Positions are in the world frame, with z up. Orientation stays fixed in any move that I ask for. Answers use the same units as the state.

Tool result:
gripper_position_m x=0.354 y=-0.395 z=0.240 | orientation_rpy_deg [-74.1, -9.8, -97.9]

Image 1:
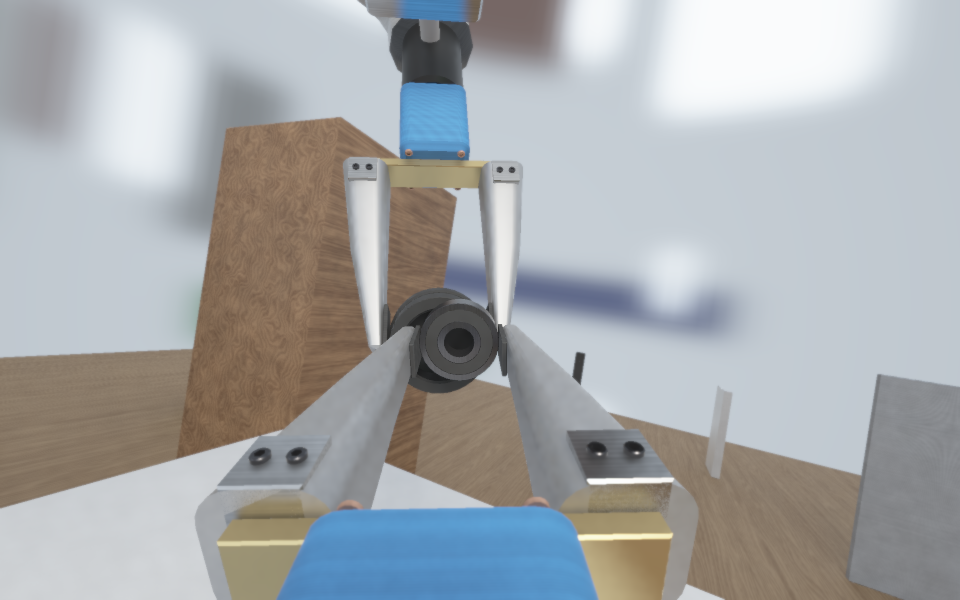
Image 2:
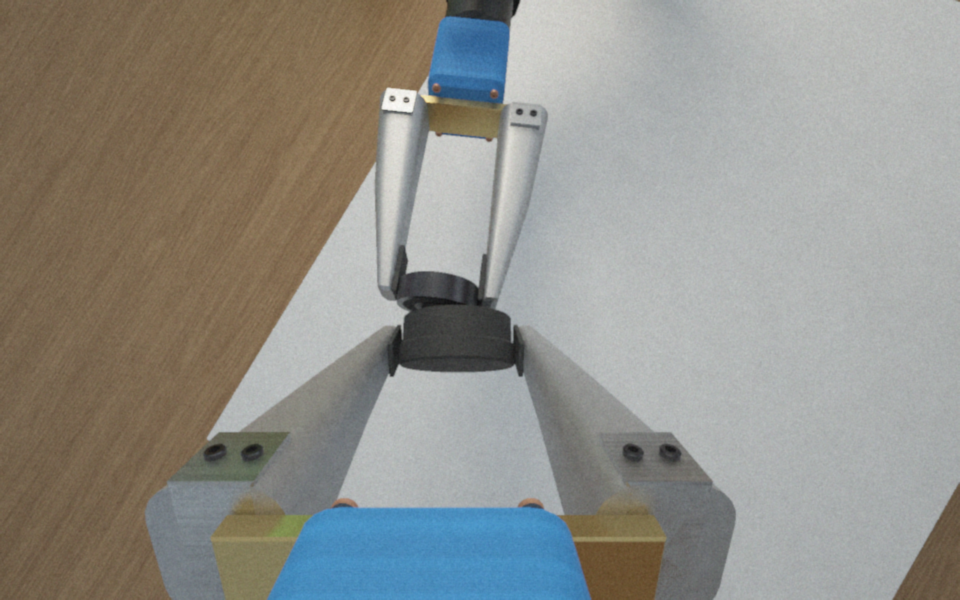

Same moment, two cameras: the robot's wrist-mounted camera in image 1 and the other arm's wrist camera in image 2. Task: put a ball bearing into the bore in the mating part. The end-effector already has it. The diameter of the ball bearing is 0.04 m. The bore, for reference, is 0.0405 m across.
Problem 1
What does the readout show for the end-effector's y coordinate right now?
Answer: -0.395
